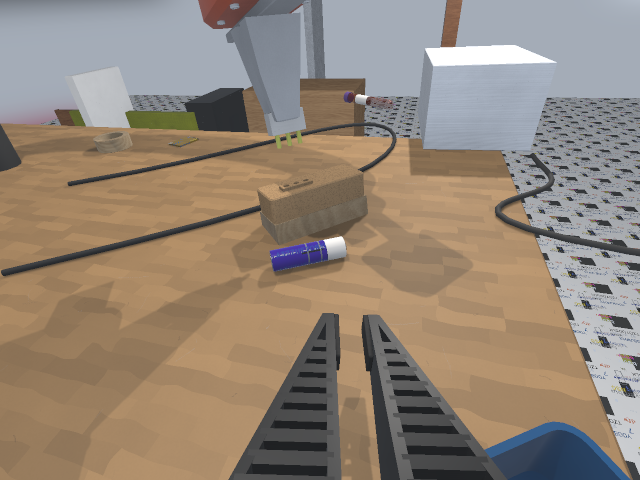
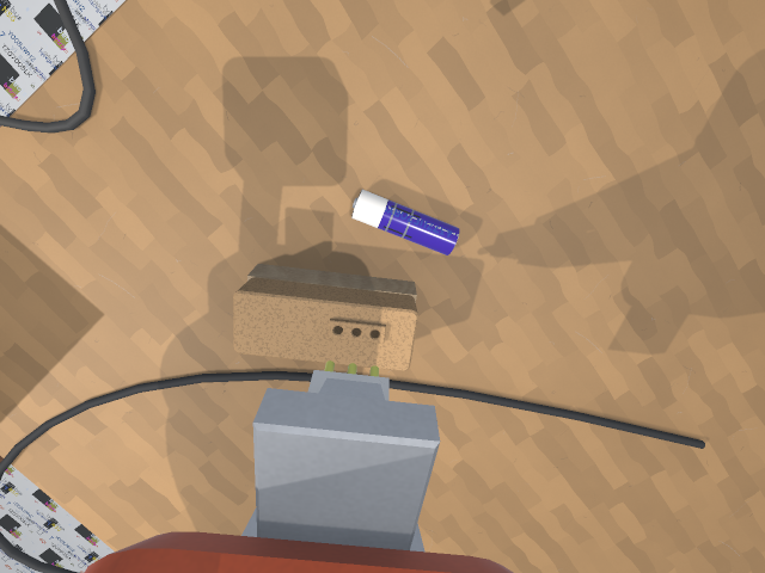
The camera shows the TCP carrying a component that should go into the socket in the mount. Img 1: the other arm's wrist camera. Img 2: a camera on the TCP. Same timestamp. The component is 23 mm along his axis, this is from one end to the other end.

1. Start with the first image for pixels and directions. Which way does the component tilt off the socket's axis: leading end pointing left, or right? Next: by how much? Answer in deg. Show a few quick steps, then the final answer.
Leading end at (290, 145)
10 mm back along its center line: (287, 130)
If it were straight, that would be at (288, 131)
The difference has a component of 0.8 px left
At about 1.46 px/mm, that's 0.8 / 1.46 = 0.5 mm
Its tail end leans asin(0.5 / 10) = 3° that way, so its leading end points right
Final answer: Right, 3°

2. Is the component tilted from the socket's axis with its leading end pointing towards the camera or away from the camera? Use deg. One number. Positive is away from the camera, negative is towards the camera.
-7

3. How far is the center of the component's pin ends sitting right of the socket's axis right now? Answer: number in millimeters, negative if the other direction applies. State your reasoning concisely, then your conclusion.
Leading end at (290, 145), socket at (295, 182)
Gap along the axis ≈ 27.6 mm
Pushed straight in, it lands at (295, 182)
Its miss has a component of 0.3 px left
Scale that way ≈ 1.35 px/mm
Offset = 0.3 / 1.35 = 0.2 mm
Final answer: -0.2
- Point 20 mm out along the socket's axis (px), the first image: (292, 156)
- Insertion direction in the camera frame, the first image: [0.10, 0.86, 0.50]
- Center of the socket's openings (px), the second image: (356, 332)
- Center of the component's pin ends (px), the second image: (352, 366)
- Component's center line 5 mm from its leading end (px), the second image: (351, 375)
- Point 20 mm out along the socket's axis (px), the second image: (353, 356)
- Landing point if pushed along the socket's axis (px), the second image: (357, 332)
